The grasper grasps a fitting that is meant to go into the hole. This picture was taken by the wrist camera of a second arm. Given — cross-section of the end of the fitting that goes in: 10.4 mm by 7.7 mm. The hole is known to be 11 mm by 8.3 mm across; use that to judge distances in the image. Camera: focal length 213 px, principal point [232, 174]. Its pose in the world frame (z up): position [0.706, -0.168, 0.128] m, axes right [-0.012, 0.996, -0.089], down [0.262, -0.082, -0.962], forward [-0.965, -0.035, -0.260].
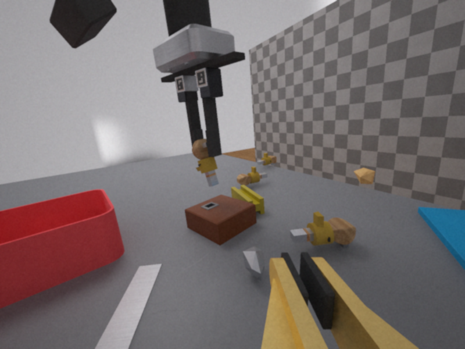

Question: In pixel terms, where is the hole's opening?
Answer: [209, 205]

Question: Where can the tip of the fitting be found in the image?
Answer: [214, 185]

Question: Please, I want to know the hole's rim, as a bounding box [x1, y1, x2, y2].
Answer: [204, 203, 215, 207]

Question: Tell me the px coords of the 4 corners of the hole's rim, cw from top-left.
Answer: [204, 206], [211, 203], [215, 204], [208, 207]

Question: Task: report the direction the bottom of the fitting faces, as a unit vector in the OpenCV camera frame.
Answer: [0.29, 0.95, 0.09]

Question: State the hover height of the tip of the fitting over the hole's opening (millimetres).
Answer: 21.4 mm

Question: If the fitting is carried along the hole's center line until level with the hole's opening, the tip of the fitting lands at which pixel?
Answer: [215, 201]

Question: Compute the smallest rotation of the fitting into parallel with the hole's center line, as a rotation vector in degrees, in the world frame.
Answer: [-12, 9, 0]

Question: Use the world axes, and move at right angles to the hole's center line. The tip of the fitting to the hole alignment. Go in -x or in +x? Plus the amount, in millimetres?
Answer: Hard to tell from this view: probably between 9.0 mm +x and 21.0 mm +x. I'd look again from closer, or from another side.

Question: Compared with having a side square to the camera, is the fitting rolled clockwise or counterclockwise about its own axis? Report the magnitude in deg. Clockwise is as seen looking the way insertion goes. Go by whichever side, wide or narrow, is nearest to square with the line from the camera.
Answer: Unclear from this view: somewhere between 5° clockwise and 51° counterclockwise. A closer look or another angle would help.

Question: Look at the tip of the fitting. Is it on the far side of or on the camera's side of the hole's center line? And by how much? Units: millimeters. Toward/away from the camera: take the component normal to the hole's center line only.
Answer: Can't tell exactly from this view: probably between 1.0 mm to the camera's side and 12.0 mm to the far side. A closer look or another angle would help.

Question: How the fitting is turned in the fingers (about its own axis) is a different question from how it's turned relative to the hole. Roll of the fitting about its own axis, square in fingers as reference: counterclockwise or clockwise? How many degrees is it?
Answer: Can't tell exactly from this view: somewhere between 14° clockwise and 41° counterclockwise. I'd look again from closer, or from another side.

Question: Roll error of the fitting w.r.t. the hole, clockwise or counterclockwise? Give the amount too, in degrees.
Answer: Can't tell exactly from this view: somewhere between 36° clockwise and 20° counterclockwise. A closer look or another angle would help.

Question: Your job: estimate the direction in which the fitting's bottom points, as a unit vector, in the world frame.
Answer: [0.16, 0.20, -0.97]

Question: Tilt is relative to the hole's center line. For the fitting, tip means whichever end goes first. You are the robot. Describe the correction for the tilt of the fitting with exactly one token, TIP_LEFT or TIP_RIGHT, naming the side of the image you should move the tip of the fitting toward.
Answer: TIP_LEFT

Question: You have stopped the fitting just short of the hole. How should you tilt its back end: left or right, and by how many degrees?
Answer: Right, 10°
